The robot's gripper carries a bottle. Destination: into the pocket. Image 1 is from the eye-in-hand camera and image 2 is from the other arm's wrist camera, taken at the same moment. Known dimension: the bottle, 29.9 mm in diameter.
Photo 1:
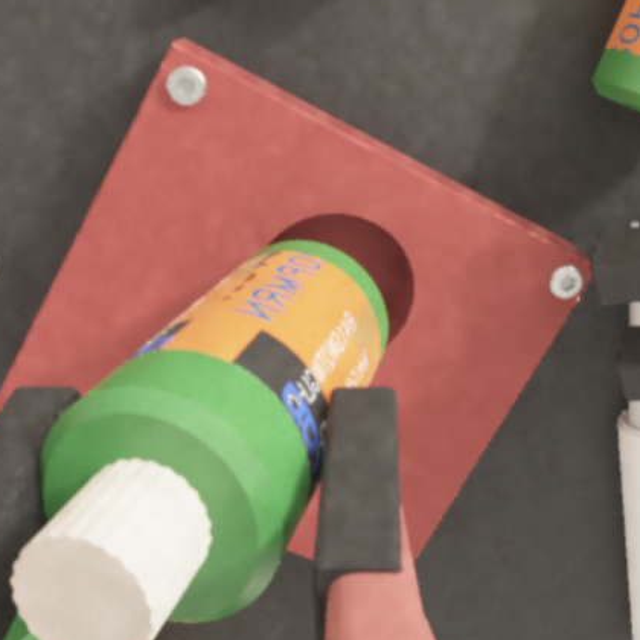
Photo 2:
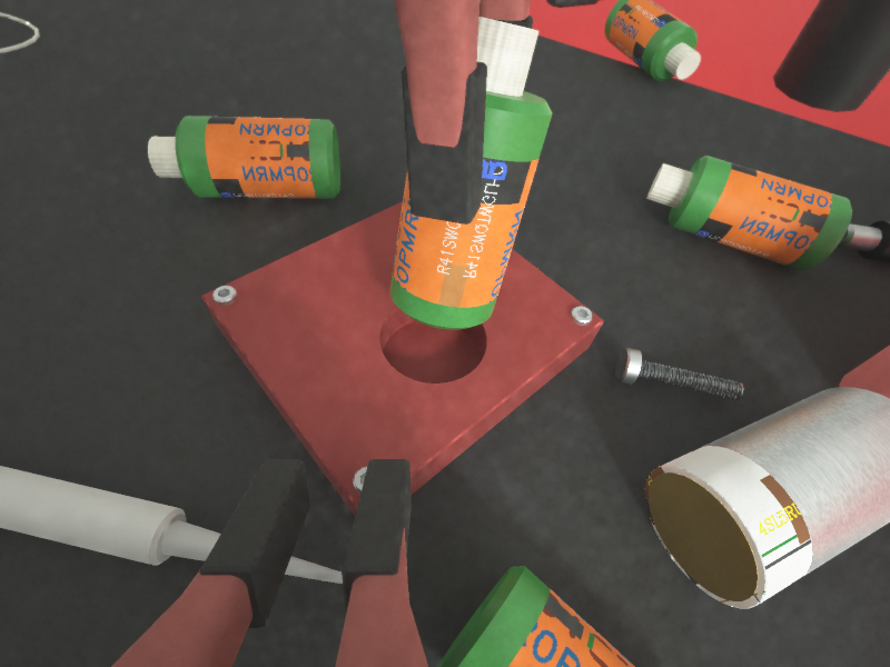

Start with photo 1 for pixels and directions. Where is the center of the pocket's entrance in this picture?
[333, 292]
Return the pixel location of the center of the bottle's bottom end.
[309, 316]
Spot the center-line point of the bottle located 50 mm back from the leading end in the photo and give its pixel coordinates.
[175, 485]
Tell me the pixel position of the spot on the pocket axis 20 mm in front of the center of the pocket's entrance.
[341, 337]
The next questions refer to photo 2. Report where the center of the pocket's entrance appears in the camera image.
[433, 337]
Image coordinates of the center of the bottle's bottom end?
[440, 303]
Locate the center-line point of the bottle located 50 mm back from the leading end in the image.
[482, 117]
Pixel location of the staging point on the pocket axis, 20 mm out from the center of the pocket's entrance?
[438, 292]
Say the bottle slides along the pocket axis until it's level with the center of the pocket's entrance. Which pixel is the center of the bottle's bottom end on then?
[438, 324]
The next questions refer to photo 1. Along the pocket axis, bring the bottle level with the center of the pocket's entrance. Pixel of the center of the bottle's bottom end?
[307, 295]
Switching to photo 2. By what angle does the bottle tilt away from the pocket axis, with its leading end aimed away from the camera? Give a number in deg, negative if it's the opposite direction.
-19
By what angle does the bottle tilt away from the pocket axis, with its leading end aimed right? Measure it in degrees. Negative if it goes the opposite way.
-6
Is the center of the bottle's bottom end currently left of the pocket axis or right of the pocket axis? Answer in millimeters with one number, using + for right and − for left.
1.0
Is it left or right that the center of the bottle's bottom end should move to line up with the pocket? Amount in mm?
Left, 1.0 mm
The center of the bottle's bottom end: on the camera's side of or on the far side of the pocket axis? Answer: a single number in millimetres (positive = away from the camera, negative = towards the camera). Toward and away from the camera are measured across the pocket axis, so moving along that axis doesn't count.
4.9
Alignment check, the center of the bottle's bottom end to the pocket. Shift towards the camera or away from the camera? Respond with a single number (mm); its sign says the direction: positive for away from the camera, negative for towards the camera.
-4.9
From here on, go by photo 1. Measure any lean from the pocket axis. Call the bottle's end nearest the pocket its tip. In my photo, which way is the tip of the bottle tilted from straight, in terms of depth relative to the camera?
Away from the camera
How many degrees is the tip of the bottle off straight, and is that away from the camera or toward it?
2°, away from the camera
